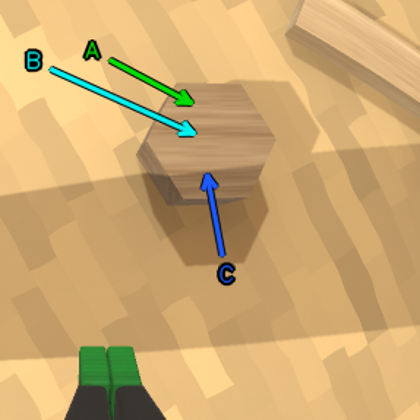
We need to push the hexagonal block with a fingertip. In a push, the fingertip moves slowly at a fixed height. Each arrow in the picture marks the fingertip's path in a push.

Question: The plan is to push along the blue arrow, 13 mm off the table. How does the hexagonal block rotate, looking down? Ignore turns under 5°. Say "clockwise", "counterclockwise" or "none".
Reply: none

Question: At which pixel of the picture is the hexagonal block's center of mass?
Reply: (203, 147)

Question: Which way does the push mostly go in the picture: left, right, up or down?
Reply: up
